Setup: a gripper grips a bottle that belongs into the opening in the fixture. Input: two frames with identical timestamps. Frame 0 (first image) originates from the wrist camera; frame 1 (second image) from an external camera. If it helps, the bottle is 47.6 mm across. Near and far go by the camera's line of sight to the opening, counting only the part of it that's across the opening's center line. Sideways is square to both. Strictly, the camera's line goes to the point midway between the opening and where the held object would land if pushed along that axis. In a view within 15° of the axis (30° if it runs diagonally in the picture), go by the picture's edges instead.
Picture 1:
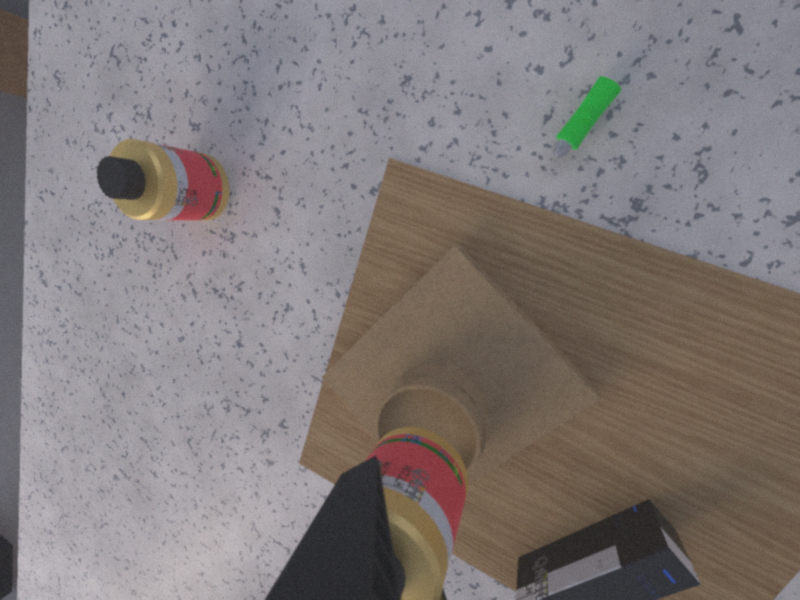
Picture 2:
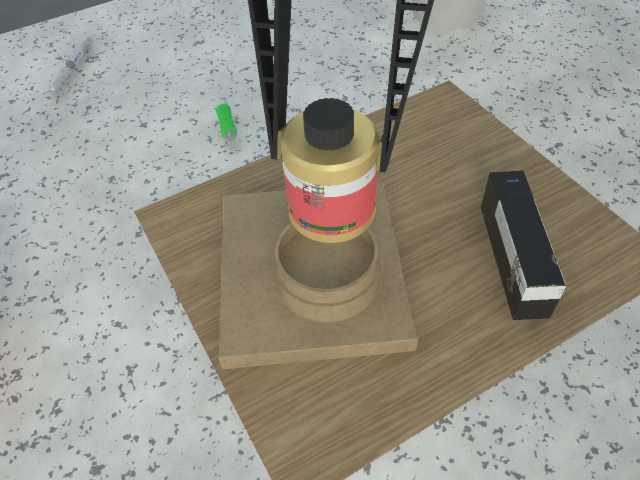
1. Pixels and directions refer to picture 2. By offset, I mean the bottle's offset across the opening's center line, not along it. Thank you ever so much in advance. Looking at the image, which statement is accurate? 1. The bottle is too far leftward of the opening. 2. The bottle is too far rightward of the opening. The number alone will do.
2

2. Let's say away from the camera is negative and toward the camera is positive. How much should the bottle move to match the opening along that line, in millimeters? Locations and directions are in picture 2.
+3.7 mm
